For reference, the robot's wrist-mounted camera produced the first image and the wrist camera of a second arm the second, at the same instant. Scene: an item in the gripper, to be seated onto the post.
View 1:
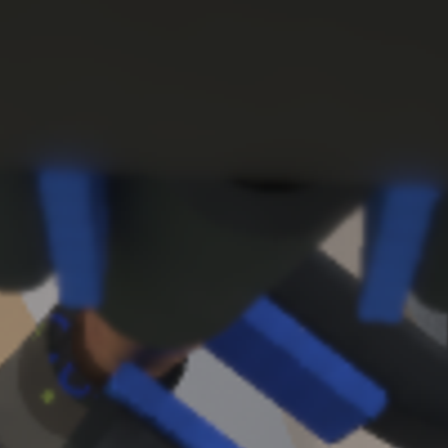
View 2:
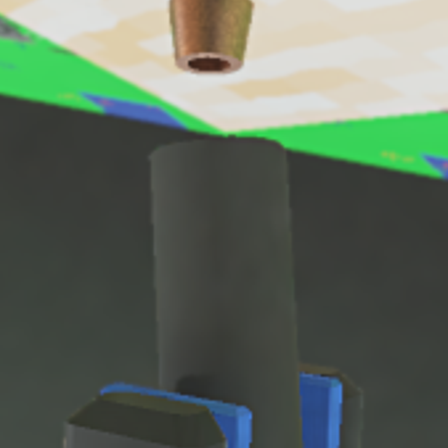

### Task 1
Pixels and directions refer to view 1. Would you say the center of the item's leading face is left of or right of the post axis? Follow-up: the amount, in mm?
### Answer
Left, 2.7 mm

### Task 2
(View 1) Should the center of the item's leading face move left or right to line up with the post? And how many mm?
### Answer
Right, 2.7 mm

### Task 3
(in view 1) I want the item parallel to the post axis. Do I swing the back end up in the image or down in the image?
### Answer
Up

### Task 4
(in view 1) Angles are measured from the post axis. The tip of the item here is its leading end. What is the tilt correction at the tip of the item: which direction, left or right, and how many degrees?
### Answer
Left, 5.0°

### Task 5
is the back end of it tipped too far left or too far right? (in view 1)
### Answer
left

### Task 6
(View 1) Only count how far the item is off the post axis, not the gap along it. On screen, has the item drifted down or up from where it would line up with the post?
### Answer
Up

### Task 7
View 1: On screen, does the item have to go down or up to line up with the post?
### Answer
Down
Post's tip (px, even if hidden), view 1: (185, 285)
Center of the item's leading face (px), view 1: (167, 252)
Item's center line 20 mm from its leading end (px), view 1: (211, 188)
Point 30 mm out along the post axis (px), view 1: (306, 180)
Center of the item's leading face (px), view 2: (218, 149)
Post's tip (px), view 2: (209, 64)
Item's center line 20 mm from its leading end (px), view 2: (229, 372)
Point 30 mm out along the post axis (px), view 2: (197, 402)
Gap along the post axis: 7.1 mm
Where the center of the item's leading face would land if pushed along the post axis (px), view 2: (220, 74)
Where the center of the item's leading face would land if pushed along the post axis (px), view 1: (145, 273)
